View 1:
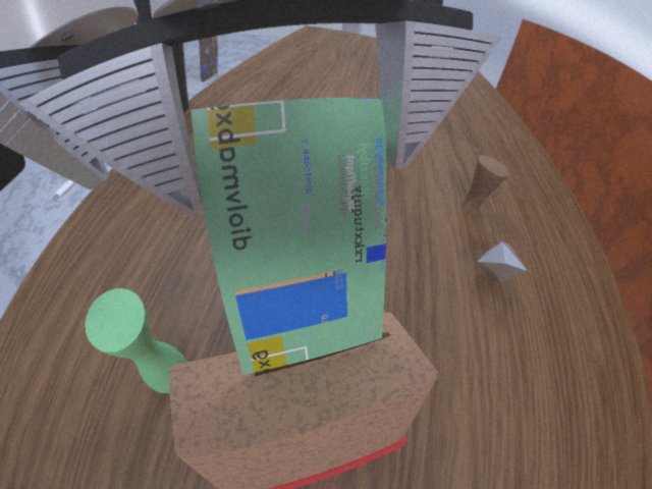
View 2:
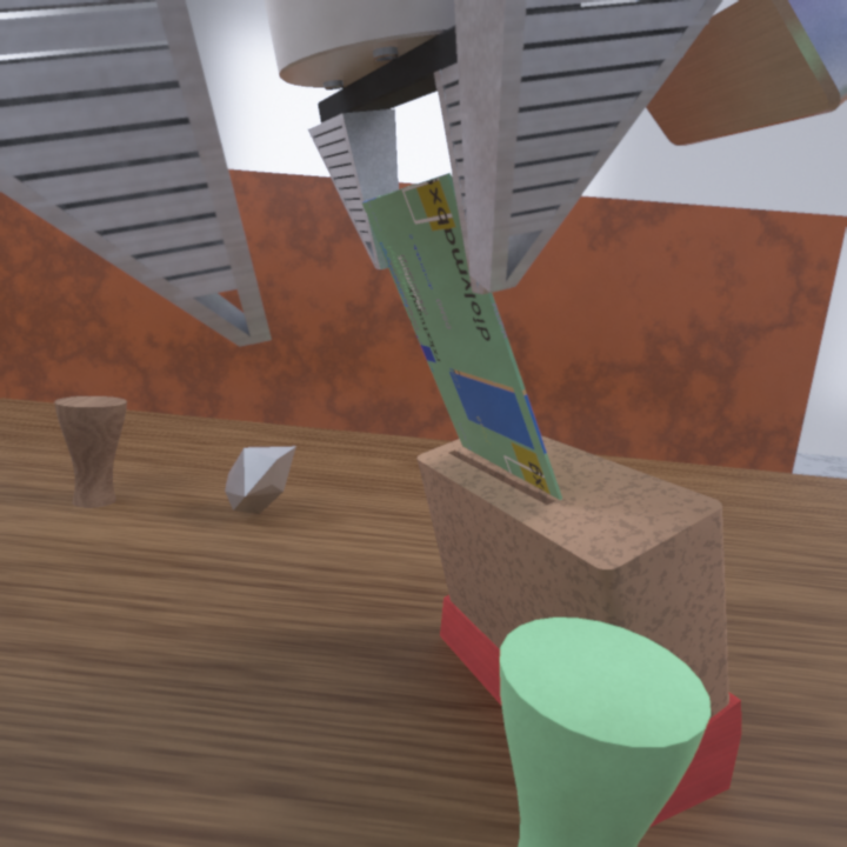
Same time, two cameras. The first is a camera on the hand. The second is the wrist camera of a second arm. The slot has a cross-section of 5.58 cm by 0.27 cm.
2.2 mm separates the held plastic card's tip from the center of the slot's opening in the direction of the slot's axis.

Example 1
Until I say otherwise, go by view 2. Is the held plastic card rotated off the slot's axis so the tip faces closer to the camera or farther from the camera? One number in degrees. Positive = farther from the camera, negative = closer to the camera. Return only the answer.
6

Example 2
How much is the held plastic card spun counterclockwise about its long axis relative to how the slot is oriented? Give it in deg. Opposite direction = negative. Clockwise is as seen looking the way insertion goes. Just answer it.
-2

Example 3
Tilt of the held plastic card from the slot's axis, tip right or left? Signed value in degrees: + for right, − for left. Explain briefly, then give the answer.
Tip at x=506, y=469
50 mm back along its center line: x=449, y=321
If it were straight, that would be at x=477, y=309
The difference has a component of 29.9 px left
At about 3.64 px/mm, that's 29.9 / 3.64 = 8.2 mm
Its rear end leans asin(8.2 / 50) = 9° that way, so its tip points right
So: 9

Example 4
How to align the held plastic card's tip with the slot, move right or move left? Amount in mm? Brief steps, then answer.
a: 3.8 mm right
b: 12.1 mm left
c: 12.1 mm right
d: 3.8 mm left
Tip at x=506, y=469, slot at x=494, y=473
Gap along the axis ≈ 2.2 mm
Pushed straight in, it lands at x=507, y=475
Its miss has a component of 12.3 px right
Scale that way ≈ 3.22 px/mm
Offset = 12.3 / 3.22 = 3.8 mm
So: d

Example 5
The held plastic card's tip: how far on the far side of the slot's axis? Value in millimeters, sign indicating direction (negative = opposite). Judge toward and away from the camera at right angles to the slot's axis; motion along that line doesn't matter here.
-3.3

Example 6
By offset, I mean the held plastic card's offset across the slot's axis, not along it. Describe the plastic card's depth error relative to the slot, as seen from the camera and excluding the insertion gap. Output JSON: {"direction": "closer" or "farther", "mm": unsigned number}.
{"direction": "closer", "mm": 3.3}
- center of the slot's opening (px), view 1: x=326, y=353
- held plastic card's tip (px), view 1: x=315, y=357
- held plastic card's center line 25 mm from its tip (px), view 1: x=310, y=300
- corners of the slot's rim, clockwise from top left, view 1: x=253, y=370, x=387, y=330, x=391, y=335, x=255, y=375
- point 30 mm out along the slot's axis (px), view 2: x=477, y=383
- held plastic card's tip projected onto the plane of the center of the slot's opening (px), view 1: x=315, y=360
